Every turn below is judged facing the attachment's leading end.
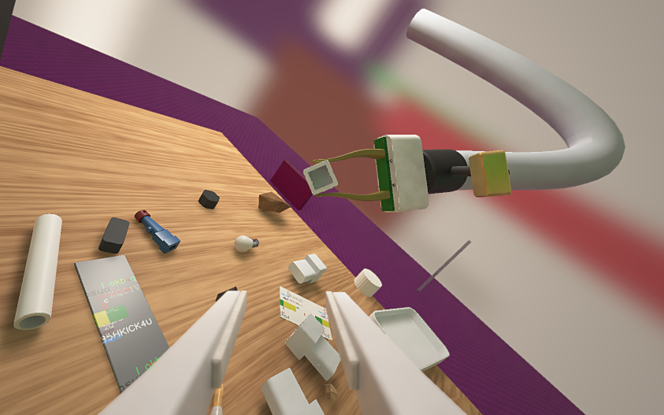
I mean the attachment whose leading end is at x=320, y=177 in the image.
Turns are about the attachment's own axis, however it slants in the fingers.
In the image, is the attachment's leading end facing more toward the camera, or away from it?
Toward
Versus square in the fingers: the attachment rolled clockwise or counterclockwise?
Counterclockwise
